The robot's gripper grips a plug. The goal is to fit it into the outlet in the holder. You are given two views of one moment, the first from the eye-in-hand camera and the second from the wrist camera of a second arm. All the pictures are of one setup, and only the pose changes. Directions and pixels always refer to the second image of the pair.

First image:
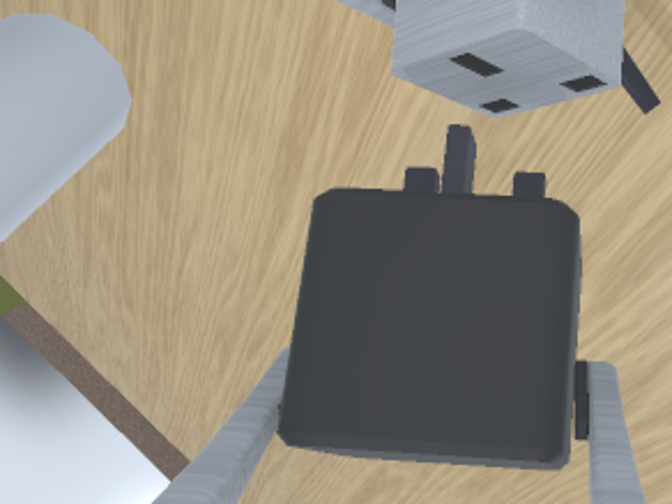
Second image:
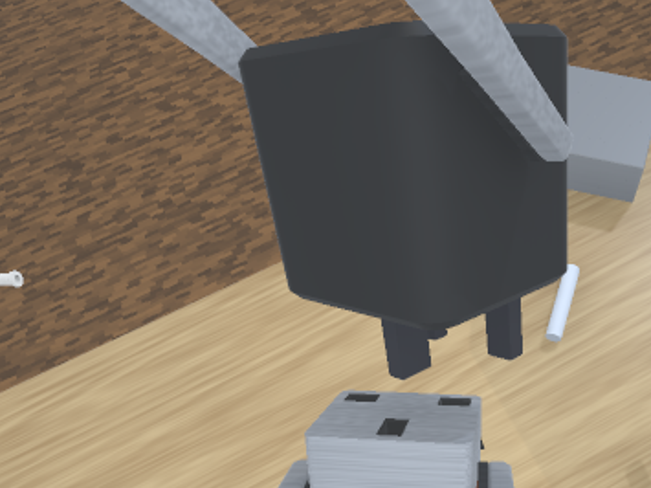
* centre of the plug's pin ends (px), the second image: (436, 360)
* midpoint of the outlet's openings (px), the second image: (400, 414)

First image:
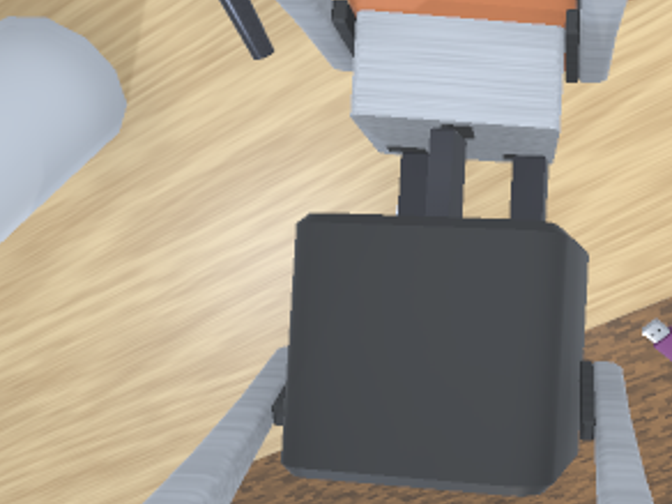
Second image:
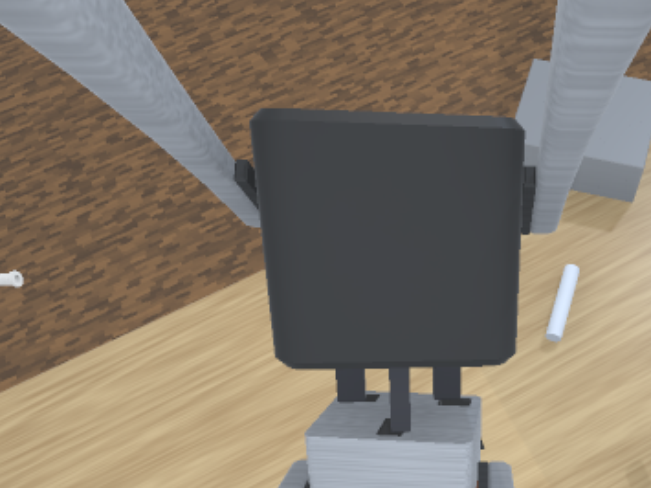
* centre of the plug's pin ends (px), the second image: (400, 413)
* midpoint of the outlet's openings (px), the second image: (400, 414)

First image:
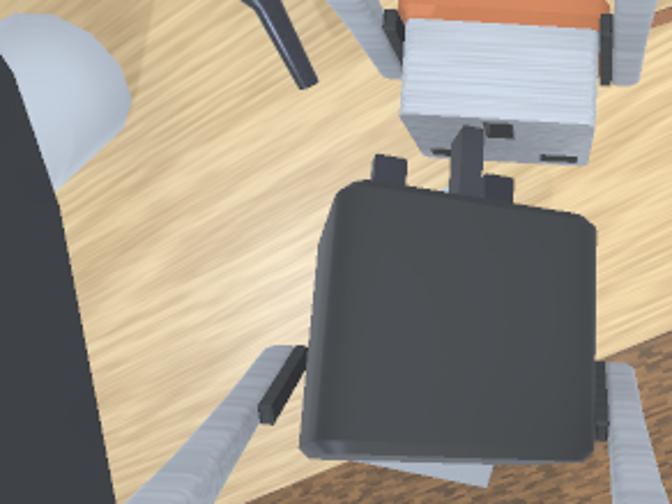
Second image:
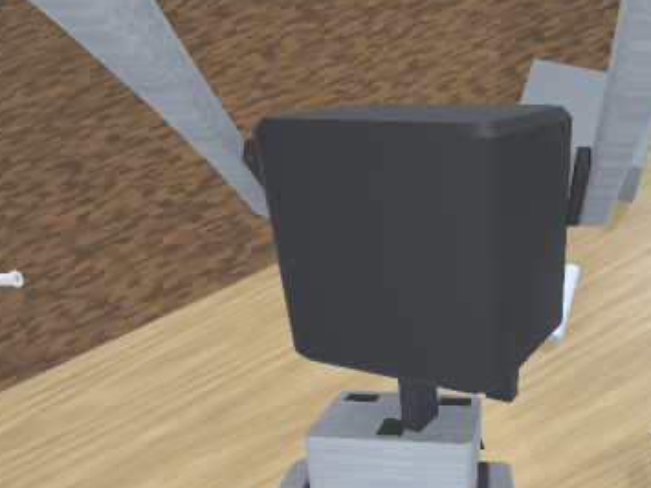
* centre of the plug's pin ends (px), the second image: (438, 407)
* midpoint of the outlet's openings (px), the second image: (400, 414)

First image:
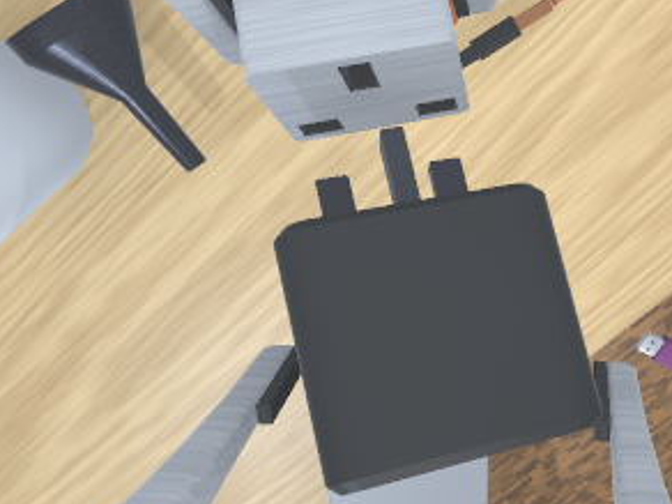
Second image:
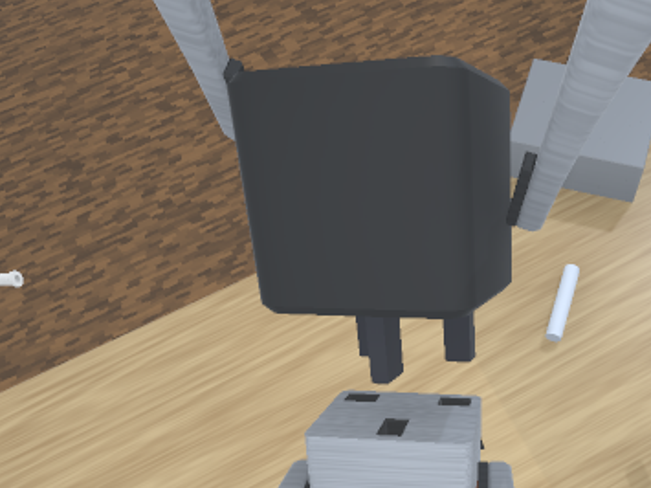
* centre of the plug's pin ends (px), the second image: (401, 369)
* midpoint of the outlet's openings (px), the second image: (400, 414)
